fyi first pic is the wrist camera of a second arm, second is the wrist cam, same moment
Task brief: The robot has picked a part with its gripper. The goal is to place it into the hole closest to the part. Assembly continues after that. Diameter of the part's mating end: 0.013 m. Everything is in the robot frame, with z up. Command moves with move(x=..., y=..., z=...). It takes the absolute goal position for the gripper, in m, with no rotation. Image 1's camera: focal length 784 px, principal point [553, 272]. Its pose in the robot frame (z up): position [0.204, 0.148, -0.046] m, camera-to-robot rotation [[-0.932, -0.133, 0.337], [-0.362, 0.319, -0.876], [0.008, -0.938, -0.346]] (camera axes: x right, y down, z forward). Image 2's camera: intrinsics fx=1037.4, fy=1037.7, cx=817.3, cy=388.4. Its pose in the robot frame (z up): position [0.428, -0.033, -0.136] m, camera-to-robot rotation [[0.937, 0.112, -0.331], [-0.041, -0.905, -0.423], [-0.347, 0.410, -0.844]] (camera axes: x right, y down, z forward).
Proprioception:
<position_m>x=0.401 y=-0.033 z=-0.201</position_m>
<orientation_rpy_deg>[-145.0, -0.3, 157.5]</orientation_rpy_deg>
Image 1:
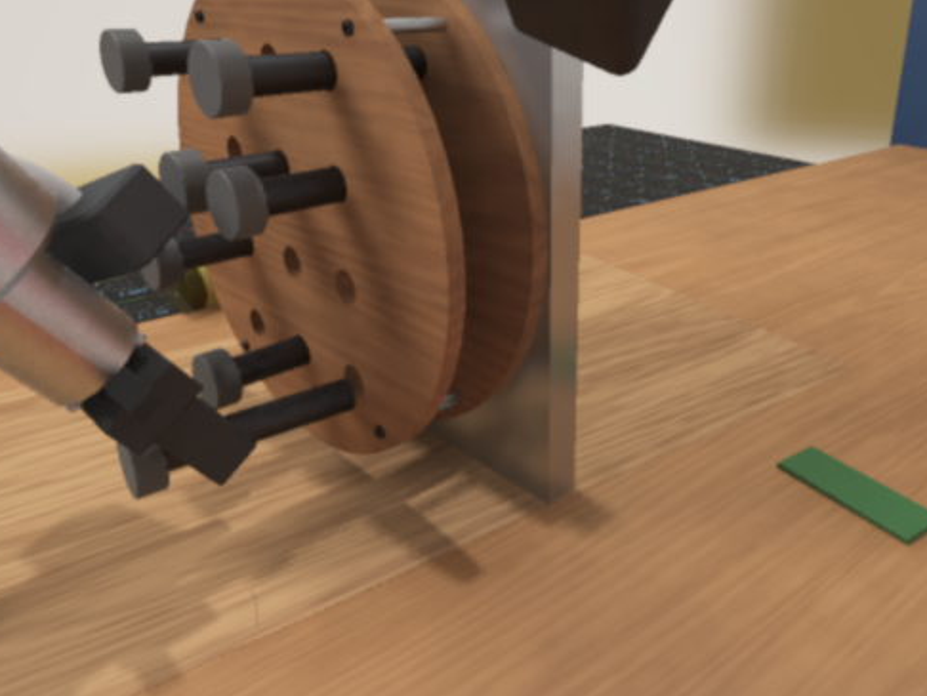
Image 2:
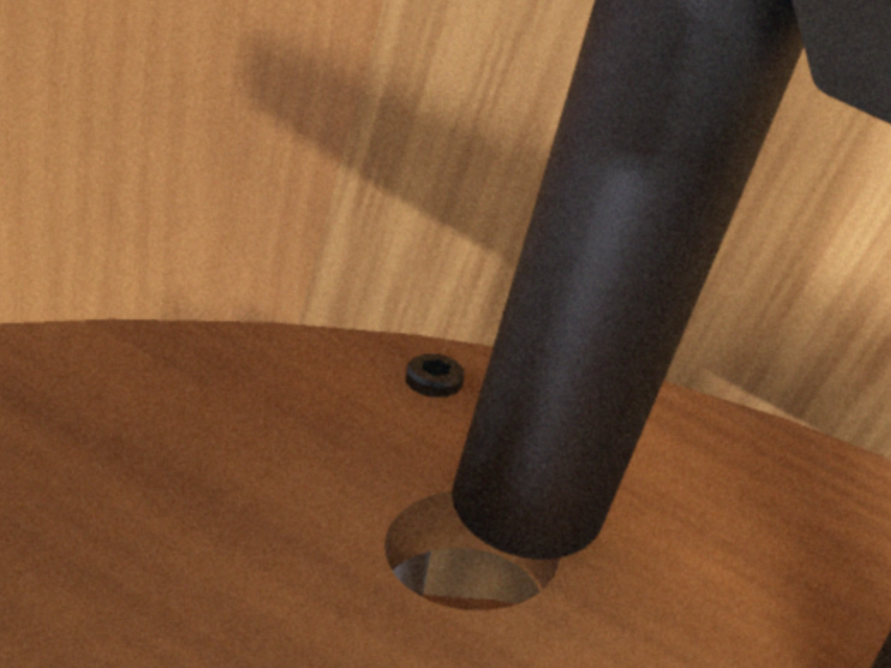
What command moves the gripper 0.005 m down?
move(x=0.401, y=-0.033, z=-0.206)
